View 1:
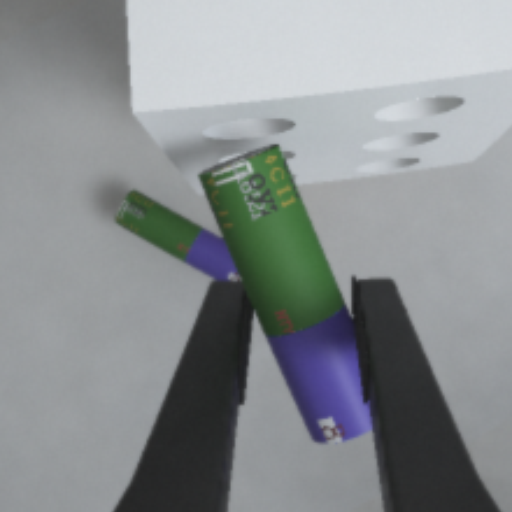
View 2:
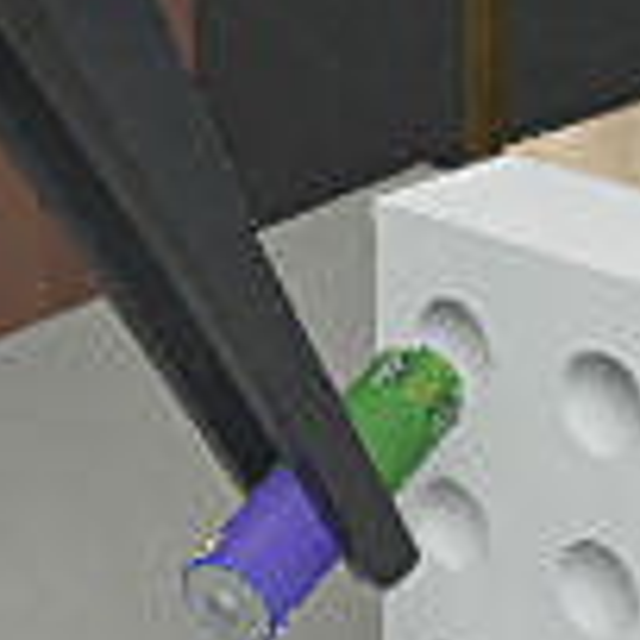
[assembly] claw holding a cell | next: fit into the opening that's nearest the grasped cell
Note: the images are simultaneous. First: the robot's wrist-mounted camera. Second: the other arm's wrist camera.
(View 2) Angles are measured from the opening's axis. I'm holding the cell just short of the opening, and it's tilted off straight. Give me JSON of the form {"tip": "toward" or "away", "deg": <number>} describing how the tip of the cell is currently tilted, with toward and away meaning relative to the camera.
{"tip": "away", "deg": 7}
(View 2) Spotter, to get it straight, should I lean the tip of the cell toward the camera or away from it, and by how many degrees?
Toward the camera, 7°
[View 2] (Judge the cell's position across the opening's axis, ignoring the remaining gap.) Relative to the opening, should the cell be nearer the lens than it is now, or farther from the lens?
Nearer
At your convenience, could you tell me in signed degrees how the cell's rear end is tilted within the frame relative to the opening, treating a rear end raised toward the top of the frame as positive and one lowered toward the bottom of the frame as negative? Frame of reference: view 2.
-20°
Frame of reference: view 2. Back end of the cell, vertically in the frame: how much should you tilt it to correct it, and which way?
20°, up
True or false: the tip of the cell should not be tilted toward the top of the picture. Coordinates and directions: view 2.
True
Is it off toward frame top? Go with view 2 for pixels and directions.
No
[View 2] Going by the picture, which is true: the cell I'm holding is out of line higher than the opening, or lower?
lower
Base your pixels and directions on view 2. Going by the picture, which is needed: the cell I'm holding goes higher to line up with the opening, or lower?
higher
